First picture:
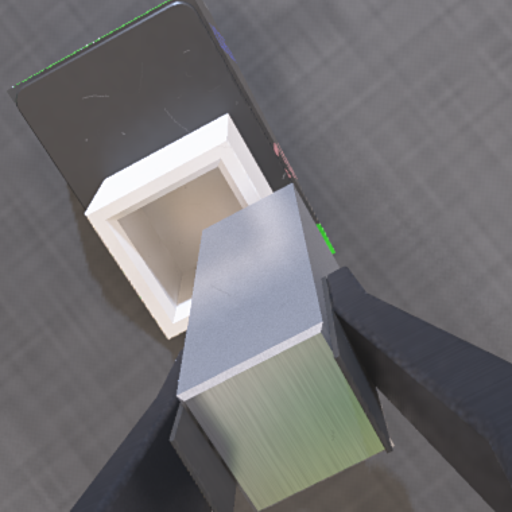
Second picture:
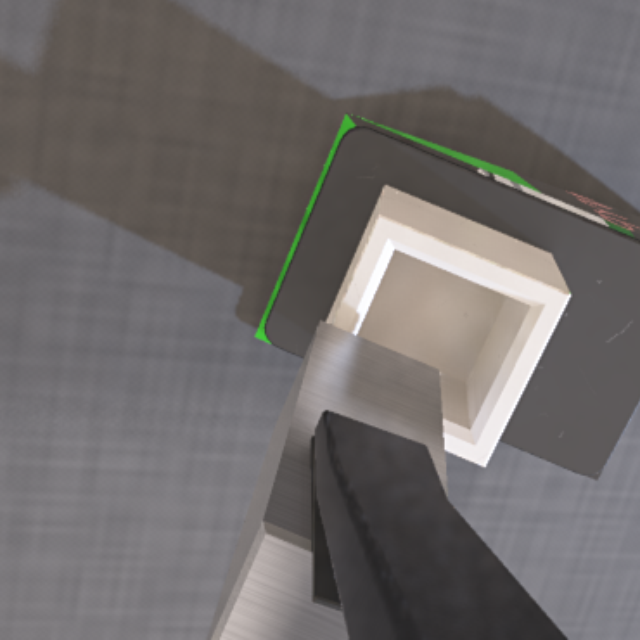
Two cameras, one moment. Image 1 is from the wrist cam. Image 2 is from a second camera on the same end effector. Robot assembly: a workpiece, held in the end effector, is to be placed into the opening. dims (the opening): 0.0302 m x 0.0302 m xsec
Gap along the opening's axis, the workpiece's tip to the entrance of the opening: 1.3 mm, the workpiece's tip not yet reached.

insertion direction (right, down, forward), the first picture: [-0.08, -0.30, 0.95]
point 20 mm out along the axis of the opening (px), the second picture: (433, 382)
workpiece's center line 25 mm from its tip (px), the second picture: (347, 452)
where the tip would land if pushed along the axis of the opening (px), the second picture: (356, 395)
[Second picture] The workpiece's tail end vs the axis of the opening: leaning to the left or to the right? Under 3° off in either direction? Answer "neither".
neither
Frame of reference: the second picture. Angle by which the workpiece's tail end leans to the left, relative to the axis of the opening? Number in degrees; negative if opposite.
-1
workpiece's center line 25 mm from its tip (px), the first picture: (275, 286)
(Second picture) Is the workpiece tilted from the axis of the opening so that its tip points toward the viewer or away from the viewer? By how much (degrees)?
0°
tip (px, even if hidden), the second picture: (355, 397)
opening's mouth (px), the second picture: (433, 344)
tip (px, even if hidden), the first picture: (271, 247)
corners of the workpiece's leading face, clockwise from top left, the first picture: (207, 230), (290, 186), (333, 263), (253, 304)
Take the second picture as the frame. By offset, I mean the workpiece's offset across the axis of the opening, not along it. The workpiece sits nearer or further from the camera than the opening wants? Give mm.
Further, 13 mm.
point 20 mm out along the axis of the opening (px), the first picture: (191, 274)
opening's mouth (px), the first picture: (196, 243)
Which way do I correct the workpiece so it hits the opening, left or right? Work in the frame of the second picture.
right
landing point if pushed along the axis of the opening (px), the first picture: (271, 245)
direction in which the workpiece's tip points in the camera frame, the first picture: [-0.07, -0.29, 0.96]
